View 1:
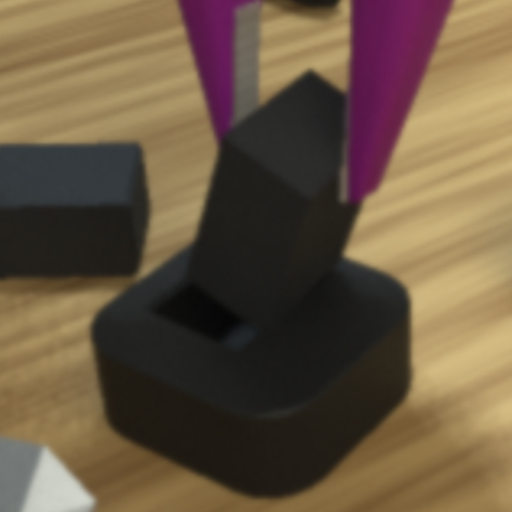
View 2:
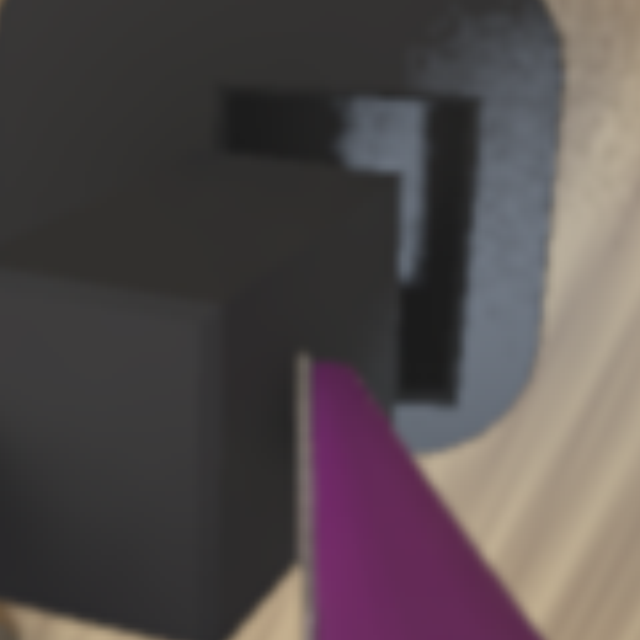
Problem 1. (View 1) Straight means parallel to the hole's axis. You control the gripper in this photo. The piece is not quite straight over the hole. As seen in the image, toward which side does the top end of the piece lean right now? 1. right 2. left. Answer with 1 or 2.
1

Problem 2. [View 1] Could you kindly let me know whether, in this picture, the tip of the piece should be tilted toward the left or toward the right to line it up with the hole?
The tip should be tilted toward the right.

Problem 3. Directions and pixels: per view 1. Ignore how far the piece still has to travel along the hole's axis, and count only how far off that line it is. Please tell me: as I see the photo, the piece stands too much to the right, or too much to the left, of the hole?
Too much to the right

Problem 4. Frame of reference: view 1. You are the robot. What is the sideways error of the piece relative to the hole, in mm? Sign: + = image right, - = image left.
+4.6 mm

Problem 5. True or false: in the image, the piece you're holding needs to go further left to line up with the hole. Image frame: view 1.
True

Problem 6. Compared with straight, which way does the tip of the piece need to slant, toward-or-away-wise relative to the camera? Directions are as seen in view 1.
Toward the camera

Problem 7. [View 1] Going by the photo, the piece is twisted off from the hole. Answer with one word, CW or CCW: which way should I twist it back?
CW

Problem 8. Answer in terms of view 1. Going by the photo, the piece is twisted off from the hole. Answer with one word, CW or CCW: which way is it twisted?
CCW
